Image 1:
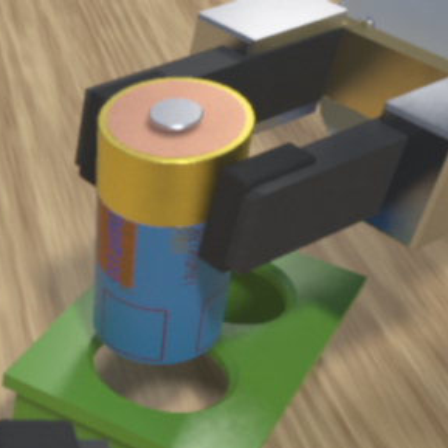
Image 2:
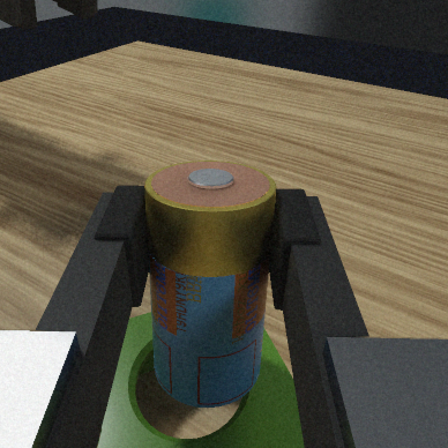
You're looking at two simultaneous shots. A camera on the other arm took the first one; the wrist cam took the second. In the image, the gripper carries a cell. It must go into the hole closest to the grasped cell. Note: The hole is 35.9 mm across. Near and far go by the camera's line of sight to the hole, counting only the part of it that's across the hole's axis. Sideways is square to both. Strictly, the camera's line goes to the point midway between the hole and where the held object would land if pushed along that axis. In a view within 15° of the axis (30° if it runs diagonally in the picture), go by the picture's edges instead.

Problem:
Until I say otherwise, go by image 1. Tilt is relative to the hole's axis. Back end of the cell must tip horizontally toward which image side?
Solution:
Right
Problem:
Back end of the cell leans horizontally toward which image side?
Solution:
Left
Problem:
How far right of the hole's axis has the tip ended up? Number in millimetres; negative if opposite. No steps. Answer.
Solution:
-4.3
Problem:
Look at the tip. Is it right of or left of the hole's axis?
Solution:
left
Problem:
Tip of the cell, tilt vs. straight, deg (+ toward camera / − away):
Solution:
-8°
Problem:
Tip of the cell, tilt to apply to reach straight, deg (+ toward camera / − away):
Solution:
8°
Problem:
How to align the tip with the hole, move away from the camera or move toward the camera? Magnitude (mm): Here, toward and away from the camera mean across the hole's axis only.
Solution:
toward, 3.9 mm
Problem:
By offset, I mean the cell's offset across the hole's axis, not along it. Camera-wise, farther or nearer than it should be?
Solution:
Farther
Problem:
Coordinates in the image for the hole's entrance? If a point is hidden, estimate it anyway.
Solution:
(162, 361)
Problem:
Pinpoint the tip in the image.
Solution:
(156, 320)
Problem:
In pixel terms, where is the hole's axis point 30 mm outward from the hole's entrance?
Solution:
(189, 267)
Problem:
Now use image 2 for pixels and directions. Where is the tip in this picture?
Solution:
(207, 360)
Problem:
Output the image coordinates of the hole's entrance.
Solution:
(189, 376)
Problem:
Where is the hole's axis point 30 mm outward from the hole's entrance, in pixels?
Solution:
(187, 317)
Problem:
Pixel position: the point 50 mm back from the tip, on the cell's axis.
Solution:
(210, 219)
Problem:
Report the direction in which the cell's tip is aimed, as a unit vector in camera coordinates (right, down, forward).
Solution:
[-0.03, 0.92, 0.39]
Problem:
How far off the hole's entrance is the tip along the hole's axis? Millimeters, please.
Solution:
9.7 mm
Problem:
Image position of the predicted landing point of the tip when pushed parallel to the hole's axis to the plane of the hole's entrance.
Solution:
(207, 378)
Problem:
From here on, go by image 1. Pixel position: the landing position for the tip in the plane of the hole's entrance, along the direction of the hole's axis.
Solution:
(148, 349)
